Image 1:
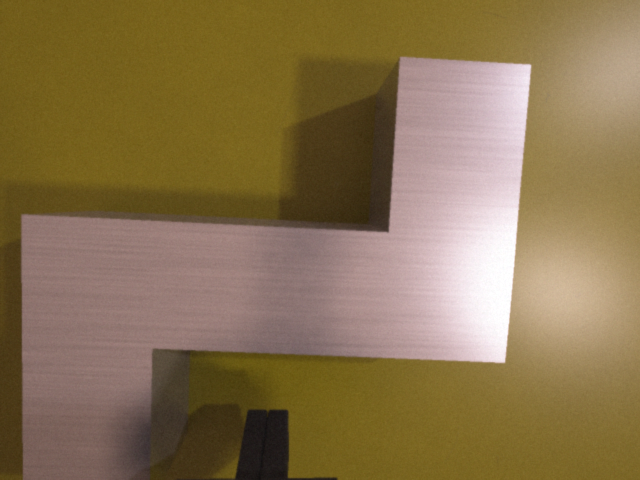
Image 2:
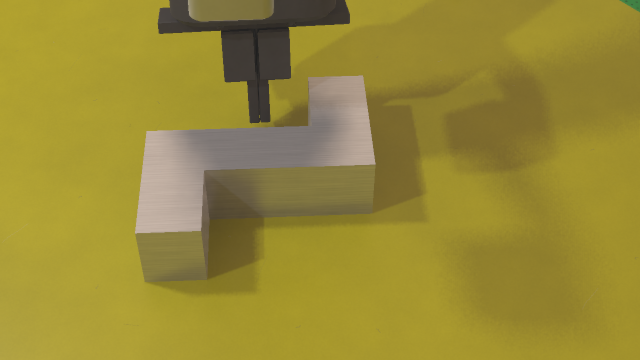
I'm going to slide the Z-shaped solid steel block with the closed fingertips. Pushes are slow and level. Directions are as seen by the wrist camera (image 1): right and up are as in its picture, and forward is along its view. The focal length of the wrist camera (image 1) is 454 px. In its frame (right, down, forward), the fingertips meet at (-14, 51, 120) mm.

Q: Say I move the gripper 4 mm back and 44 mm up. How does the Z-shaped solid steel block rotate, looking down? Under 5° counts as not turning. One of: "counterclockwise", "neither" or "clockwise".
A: neither
